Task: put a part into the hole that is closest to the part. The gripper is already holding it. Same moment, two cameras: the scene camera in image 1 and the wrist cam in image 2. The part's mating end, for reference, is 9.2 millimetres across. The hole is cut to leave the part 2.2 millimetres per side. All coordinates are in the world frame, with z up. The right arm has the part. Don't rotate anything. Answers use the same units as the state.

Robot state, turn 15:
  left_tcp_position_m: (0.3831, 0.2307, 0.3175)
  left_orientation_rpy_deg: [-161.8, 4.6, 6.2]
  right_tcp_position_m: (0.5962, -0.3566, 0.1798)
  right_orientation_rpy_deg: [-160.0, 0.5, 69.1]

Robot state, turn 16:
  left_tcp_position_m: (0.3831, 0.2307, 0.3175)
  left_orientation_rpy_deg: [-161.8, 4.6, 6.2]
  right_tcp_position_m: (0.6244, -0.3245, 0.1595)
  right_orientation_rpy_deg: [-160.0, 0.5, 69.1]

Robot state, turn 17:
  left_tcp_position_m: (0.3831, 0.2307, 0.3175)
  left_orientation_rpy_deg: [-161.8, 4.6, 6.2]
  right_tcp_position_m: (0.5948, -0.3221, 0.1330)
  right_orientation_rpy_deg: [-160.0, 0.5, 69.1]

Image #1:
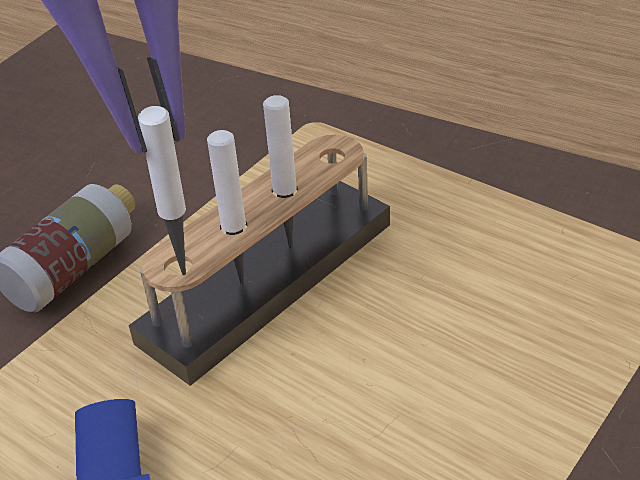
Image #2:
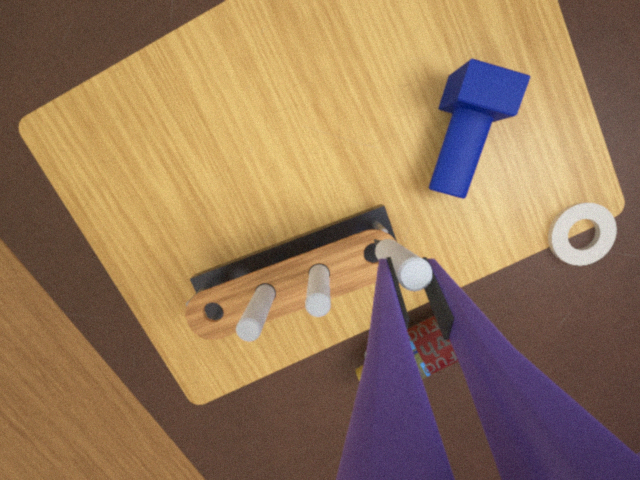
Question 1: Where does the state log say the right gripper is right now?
(0.5948, -0.3221, 0.1330)
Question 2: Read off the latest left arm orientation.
[-161.8, 4.6, 6.2]
